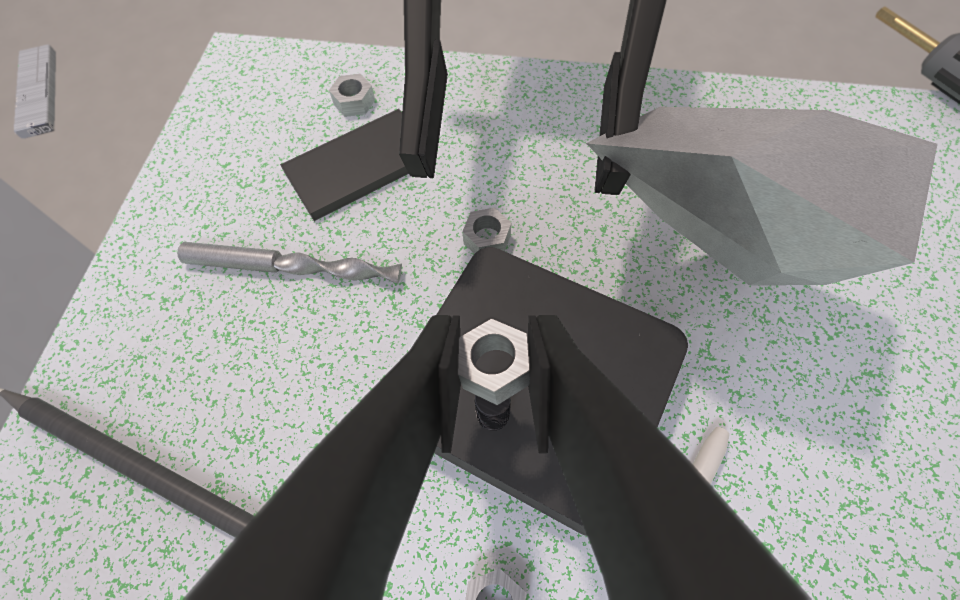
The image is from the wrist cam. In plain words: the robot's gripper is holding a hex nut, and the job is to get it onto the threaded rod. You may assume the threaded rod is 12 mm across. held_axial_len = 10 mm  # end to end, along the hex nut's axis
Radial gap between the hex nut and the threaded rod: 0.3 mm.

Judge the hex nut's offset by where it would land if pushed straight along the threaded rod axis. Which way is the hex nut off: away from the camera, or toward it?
away
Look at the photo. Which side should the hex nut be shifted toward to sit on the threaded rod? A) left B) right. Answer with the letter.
A
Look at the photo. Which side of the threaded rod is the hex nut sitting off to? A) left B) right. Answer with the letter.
B
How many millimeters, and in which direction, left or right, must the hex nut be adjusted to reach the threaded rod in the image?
1.0 mm, left
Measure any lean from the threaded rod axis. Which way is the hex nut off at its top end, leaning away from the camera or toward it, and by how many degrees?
Away from the camera, 5.2°
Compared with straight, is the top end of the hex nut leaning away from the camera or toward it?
Away
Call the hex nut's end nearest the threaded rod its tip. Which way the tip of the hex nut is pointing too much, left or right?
It points too much to the right.
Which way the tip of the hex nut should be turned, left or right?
It should be turned to the left.
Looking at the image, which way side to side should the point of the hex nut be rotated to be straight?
Left
